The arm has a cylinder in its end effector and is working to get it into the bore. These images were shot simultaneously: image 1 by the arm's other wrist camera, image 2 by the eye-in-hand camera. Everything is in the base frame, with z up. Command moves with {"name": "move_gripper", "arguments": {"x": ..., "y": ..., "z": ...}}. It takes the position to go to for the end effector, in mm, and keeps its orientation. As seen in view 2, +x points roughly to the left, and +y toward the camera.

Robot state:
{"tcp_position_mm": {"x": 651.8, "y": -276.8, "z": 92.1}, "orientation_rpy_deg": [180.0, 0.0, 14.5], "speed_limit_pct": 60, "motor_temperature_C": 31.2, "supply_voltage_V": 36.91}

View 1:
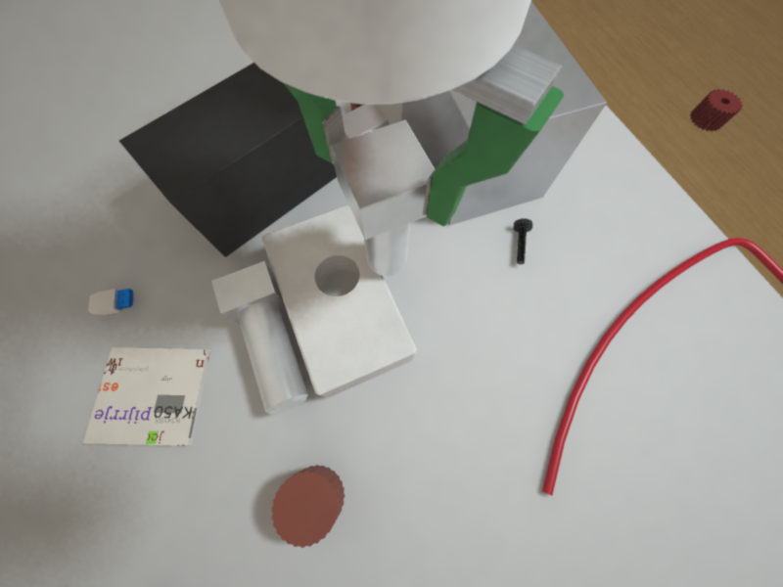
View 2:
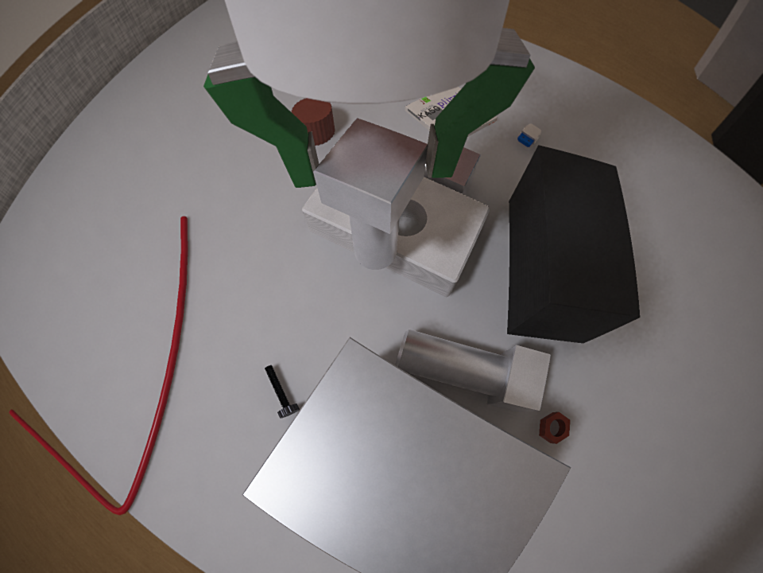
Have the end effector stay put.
{"name": "move_gripper", "arguments": {"x": 651.8, "y": -276.8, "z": 92.1}}

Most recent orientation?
[180.0, 0.0, 14.5]

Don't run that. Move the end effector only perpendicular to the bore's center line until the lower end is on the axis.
{"name": "move_gripper", "arguments": {"x": 637.2, "y": -308.4, "z": 92.1}}
